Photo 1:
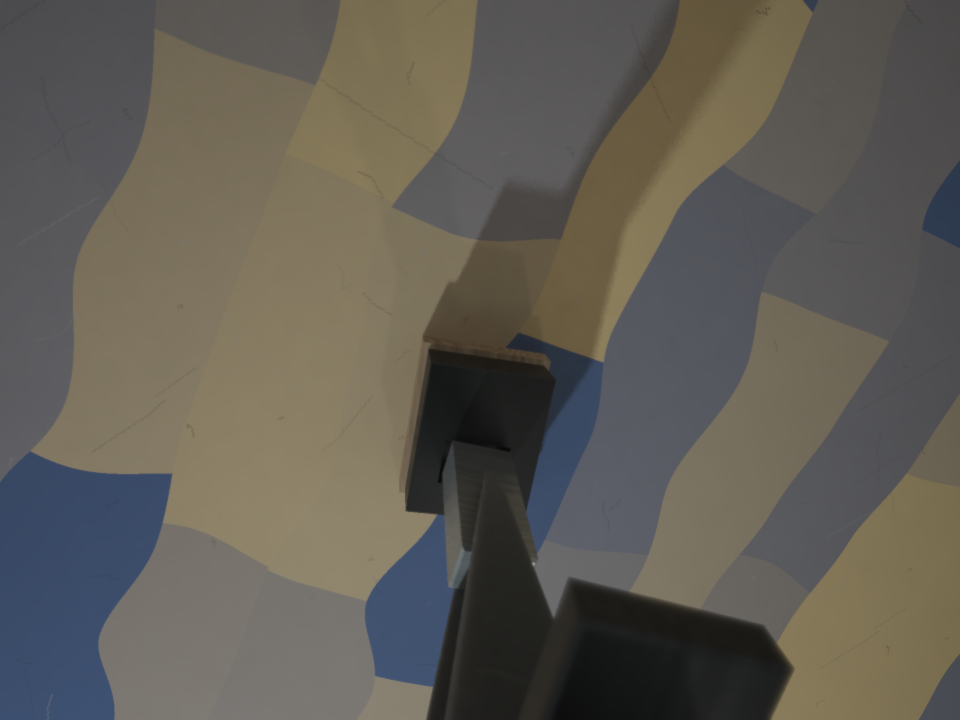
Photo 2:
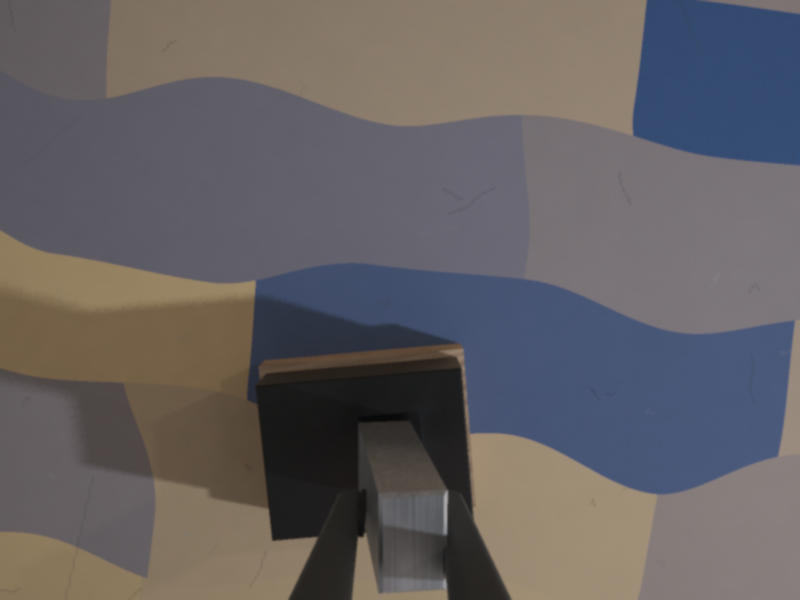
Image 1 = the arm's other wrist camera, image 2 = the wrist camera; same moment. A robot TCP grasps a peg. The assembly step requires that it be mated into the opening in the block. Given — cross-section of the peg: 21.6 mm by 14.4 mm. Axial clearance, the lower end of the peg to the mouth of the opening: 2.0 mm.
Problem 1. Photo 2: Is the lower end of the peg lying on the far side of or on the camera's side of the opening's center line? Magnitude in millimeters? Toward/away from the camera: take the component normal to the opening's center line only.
0.2 mm to the far side

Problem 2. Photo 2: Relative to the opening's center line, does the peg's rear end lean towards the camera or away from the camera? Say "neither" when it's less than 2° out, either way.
neither

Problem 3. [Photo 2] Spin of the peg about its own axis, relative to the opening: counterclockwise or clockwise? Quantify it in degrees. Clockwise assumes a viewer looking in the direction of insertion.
5° clockwise

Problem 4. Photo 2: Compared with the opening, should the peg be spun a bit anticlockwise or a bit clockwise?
anticlockwise

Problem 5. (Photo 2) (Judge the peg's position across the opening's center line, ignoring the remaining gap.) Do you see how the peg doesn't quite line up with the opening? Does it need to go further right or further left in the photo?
It needs to go further right.

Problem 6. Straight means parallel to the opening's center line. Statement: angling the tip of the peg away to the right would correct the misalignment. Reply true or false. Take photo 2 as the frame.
true

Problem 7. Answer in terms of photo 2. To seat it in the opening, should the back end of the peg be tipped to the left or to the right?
left
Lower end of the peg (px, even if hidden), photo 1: (476, 462)
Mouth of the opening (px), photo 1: (474, 465)
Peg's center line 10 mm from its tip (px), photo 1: (478, 477)
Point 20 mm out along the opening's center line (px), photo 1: (481, 491)
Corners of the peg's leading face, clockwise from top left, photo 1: (454, 441), (507, 452), (497, 481), (445, 471)
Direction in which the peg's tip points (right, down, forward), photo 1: [-0.09, -0.38, 0.92]
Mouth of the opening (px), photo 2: (392, 455)
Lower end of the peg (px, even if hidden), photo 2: (383, 458)
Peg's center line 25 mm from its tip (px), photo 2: (394, 489)
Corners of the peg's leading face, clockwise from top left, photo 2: (361, 424), (406, 423), (406, 491), (361, 493)
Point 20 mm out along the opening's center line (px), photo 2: (391, 479)
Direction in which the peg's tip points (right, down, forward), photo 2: [-0.13, -0.10, 0.99]
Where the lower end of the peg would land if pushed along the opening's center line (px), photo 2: (383, 456)
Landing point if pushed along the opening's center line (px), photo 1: (475, 459)
